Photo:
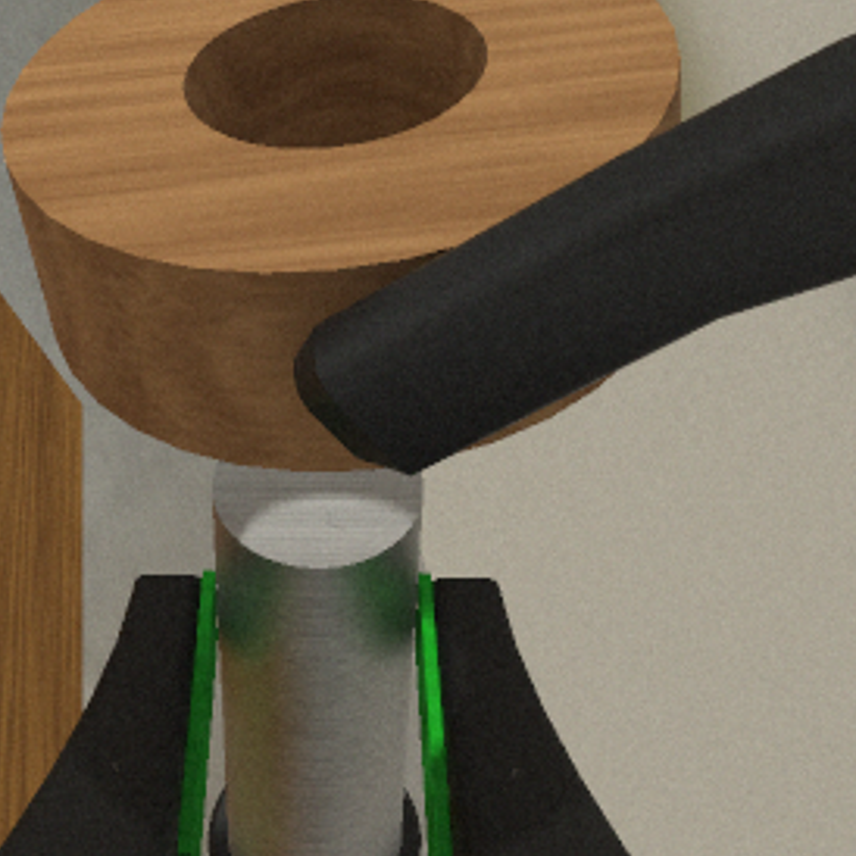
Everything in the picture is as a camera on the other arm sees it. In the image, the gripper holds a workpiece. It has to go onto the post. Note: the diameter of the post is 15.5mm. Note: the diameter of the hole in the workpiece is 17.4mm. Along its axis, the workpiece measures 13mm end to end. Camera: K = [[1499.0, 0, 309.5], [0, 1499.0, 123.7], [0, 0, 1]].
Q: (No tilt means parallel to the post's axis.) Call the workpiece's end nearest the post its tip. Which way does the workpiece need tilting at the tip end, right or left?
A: Left
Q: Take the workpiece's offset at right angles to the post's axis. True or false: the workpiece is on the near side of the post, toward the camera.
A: True
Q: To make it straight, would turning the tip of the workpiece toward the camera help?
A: No
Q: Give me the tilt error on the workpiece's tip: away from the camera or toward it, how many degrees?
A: Toward the camera, 2°
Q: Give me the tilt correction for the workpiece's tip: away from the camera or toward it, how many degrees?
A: Away from the camera, 2°
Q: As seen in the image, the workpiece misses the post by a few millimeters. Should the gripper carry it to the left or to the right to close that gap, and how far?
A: To the left, 2.6 mm
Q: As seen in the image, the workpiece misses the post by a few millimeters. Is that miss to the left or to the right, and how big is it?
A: To the right, 2.6 mm
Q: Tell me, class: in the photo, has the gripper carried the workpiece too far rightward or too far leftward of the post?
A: It has carried it too far rightward.
